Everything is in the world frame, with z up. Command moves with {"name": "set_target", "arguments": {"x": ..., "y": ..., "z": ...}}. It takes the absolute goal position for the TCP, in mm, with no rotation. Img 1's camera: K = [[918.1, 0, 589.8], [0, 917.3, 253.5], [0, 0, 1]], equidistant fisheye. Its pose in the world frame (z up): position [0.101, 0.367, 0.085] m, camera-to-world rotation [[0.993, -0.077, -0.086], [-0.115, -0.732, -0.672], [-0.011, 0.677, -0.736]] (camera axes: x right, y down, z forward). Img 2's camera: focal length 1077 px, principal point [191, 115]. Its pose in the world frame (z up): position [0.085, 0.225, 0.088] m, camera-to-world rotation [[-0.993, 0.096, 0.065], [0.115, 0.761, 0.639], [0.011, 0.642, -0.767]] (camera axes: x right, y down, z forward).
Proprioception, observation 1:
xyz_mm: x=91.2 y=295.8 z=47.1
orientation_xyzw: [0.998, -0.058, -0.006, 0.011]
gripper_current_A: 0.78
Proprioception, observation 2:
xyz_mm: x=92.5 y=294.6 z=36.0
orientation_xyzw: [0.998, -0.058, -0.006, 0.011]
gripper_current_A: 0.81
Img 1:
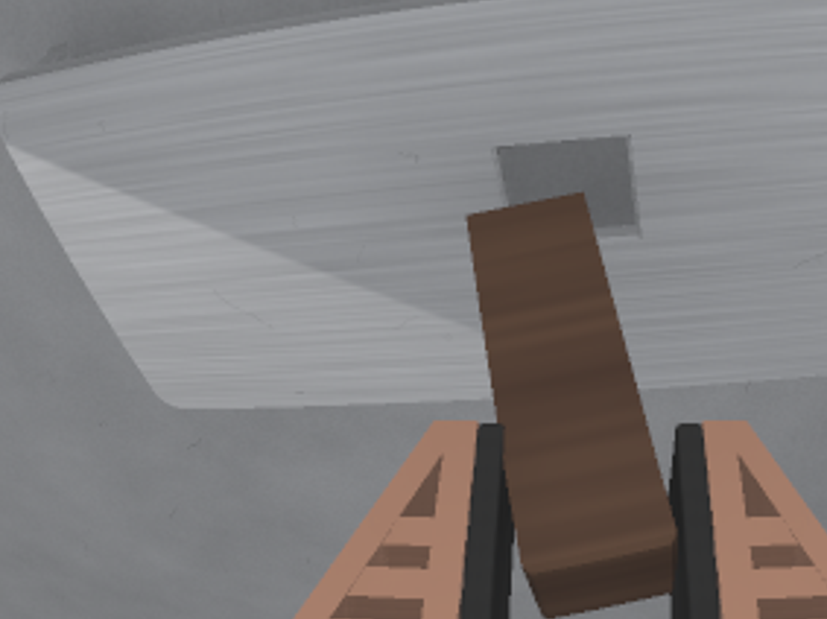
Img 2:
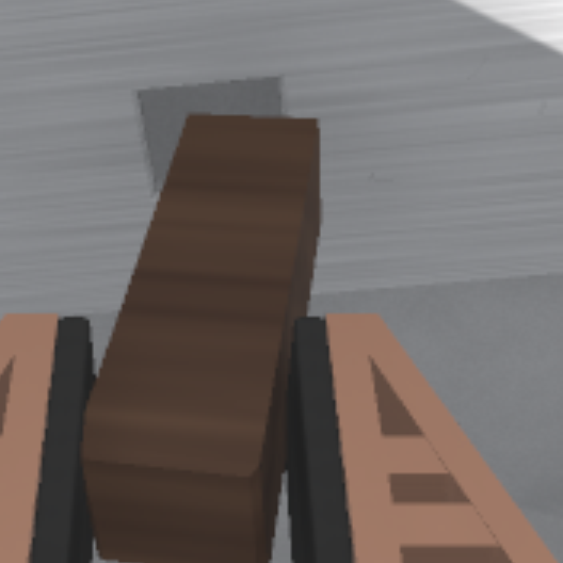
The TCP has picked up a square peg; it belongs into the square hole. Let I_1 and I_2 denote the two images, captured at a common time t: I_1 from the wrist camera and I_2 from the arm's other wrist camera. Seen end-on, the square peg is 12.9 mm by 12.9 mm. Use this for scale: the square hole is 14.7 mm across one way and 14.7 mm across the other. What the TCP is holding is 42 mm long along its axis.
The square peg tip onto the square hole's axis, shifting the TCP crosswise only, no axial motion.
{"name": "set_target", "arguments": {"x": 96.7, "y": 295.8, "z": 36.0}}
